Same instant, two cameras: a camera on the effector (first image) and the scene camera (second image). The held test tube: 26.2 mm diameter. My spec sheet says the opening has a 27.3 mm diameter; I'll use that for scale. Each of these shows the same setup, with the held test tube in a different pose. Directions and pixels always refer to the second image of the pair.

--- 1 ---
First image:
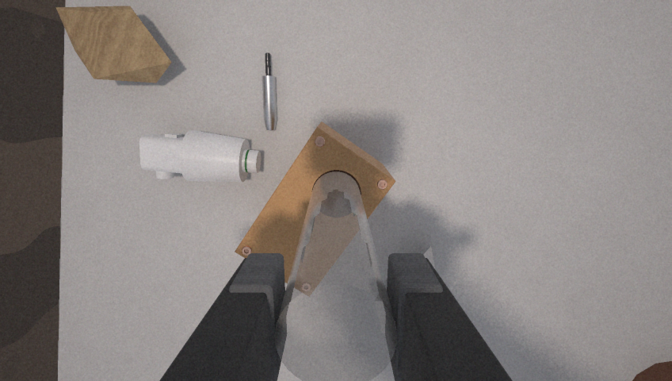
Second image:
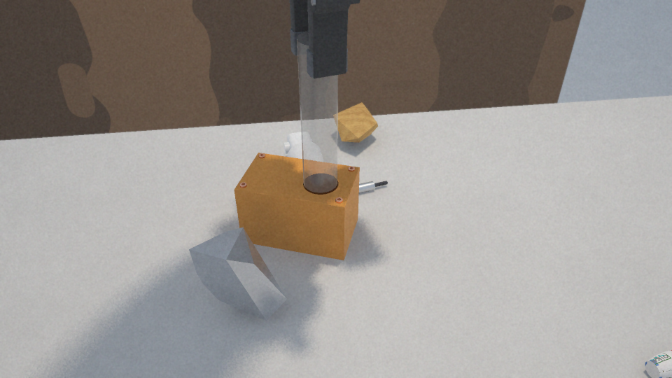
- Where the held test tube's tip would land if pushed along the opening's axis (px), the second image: (320, 183)
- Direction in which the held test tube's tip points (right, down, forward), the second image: [0.00, 0.79, 0.61]

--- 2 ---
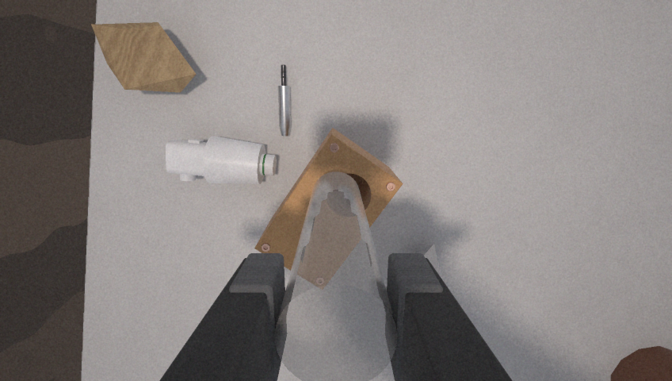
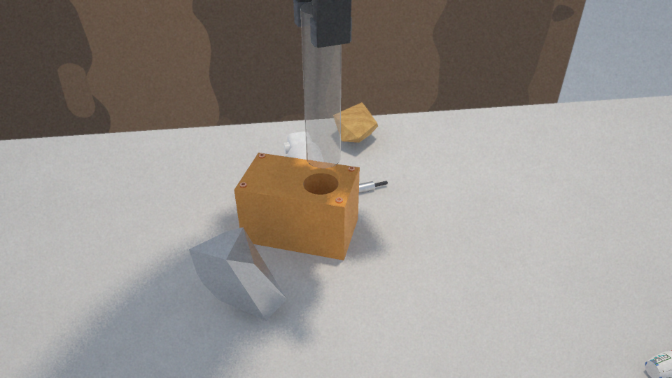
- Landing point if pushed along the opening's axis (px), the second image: (323, 176)
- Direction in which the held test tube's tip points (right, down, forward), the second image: [0.00, 0.79, 0.61]

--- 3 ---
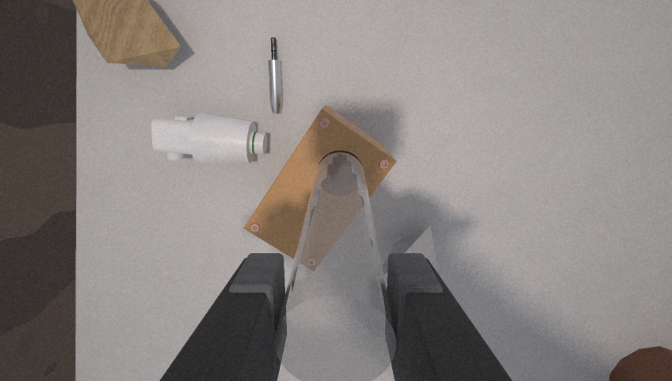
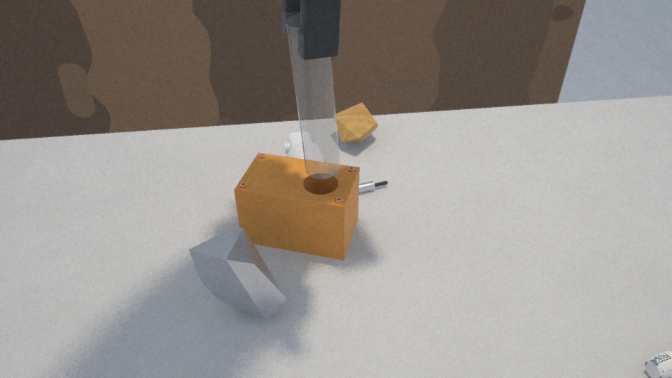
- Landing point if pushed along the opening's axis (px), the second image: (323, 183)
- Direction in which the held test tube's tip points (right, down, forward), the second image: [0.07, 0.78, 0.62]
